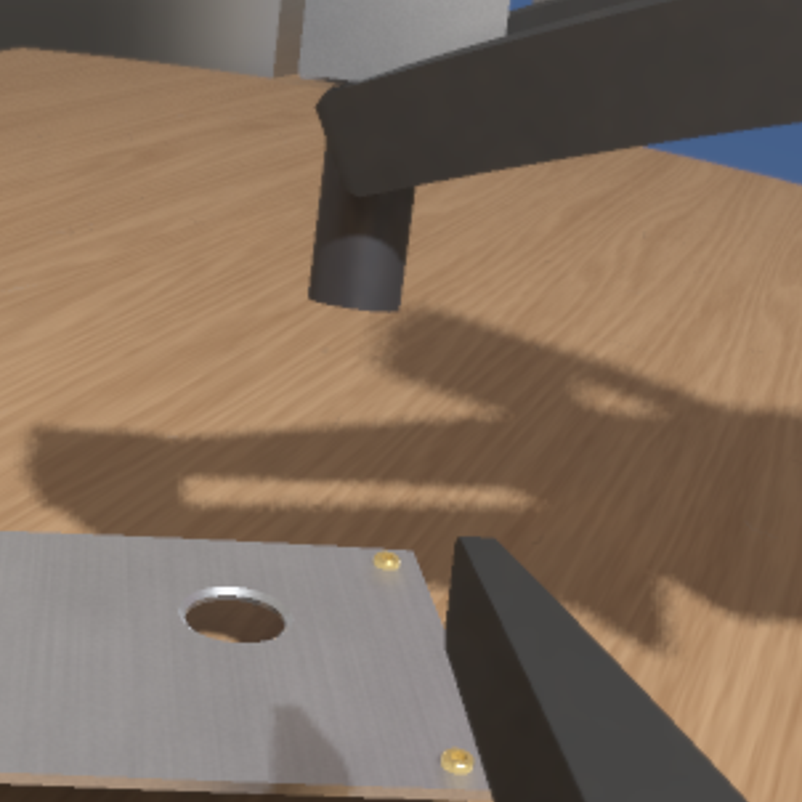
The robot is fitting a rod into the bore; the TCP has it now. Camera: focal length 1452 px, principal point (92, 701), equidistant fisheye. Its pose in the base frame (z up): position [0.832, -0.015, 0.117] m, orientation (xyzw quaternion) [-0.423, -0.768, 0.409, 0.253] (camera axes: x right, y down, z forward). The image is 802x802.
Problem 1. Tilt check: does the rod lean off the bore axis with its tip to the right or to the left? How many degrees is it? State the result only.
Left, 1°
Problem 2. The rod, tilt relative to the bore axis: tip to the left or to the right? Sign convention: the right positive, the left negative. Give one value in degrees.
-1
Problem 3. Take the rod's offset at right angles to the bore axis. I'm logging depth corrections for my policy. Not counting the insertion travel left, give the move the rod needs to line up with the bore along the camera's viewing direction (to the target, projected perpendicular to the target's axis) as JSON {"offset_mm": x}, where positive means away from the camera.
{"offset_mm": 13}
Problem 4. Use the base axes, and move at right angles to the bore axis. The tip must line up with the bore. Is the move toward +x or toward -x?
-x
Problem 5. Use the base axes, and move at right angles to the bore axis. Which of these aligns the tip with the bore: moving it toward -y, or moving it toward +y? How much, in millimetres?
-y, 15 mm
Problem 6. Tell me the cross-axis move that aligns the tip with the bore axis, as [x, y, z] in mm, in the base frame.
[-8.4, -15.4, 0.0]
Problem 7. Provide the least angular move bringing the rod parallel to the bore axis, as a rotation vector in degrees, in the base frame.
[-3, 9, 0]
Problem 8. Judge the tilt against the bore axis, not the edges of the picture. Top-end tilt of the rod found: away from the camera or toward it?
The top end is tilted 10° away from the camera.
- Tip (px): (353, 304)
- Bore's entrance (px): (235, 614)
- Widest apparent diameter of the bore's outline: 101 px
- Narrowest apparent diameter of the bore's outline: 48 px
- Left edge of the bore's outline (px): (185, 607)
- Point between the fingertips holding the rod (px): (348, 125)
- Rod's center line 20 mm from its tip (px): (372, 146)
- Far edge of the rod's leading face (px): (352, 299)
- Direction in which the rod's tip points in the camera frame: [-0.09, 0.92, 0.39]
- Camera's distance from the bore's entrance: 21.7 cm
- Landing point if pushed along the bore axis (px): (307, 668)
